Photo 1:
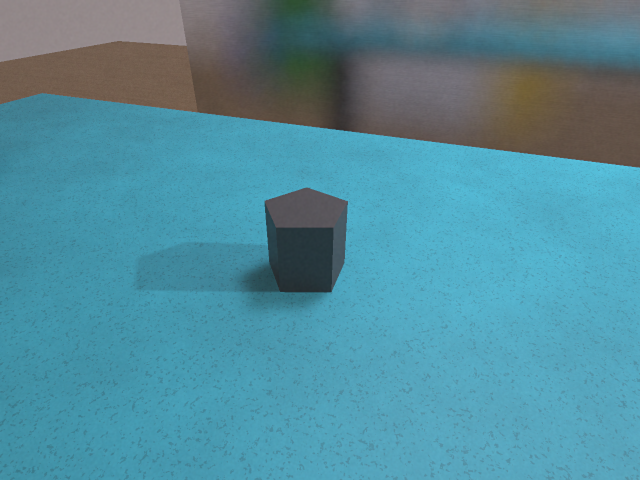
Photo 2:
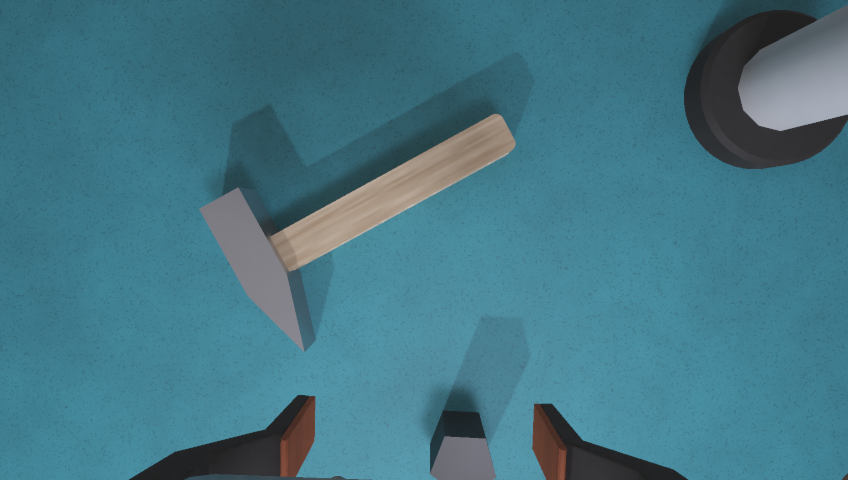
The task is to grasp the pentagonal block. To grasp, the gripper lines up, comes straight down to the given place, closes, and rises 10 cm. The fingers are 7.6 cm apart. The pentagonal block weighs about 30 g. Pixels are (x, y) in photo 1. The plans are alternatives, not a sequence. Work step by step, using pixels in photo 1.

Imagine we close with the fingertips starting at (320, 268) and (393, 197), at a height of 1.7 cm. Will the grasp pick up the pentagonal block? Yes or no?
Way in: clear.
The fingers overlap it by 1.8 cm from their tips.
They meet a corner or a slope.
That's too steep for friction to hold.
Answer: No

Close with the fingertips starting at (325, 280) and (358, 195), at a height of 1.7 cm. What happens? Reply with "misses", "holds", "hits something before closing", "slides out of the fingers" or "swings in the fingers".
Way in: clear.
The fingers overlap it by 1.8 cm from their tips.
Width at the pads: 2.6 cm
Once gripped, the pads press on it about 20° from head-on.
Weight: about 30 g
Center of mass: (306, 240), 1.4 cm horizontally from the middle of where it's gripped
The pads can hold that.
Answer: holds
